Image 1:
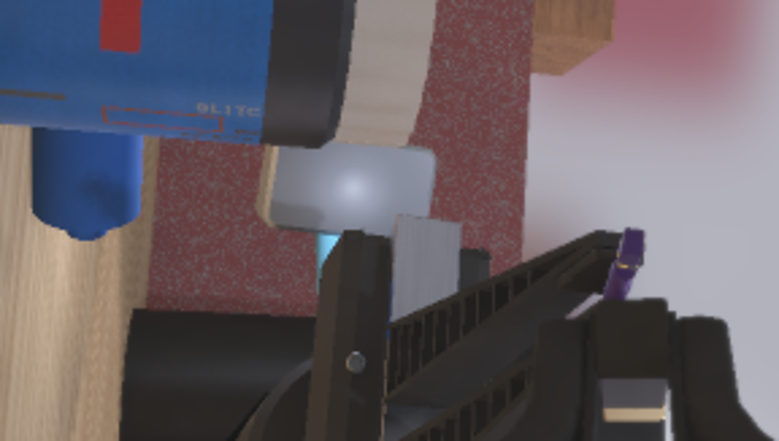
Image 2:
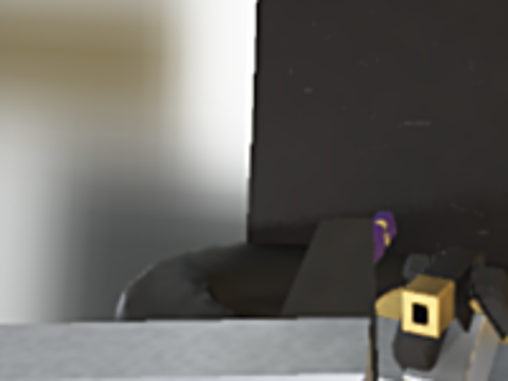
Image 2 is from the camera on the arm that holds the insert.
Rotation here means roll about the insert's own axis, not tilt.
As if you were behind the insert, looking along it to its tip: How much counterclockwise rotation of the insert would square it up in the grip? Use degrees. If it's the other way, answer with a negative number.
-8
